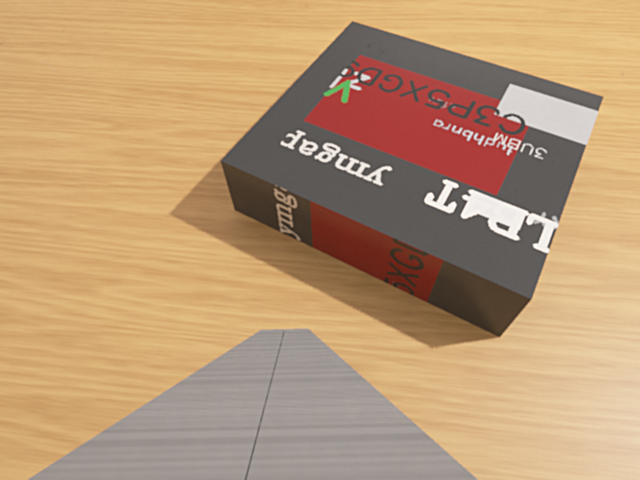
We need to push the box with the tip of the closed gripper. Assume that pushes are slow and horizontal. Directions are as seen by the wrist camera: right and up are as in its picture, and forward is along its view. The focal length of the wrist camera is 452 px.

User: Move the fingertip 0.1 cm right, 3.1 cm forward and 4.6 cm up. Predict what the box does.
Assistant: It slides, and turns clockwise by about 20° (seen from above).

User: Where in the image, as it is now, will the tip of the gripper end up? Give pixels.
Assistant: [295, 183]
